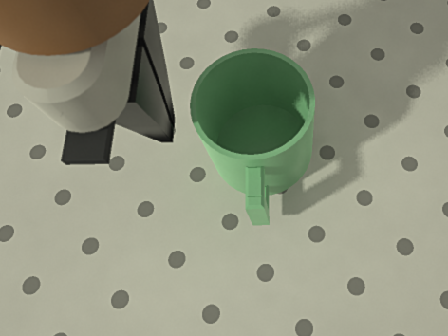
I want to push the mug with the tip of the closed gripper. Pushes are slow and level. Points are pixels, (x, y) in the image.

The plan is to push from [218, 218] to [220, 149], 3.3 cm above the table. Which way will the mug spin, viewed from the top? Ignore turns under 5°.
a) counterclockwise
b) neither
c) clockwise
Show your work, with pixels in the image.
In the image, it goes mostly up.
The center of mass is at [258, 138].
The push's line passes left of the center of mass.
Pushing up, left of the center of mass, turns it clockwise.
Answer: c
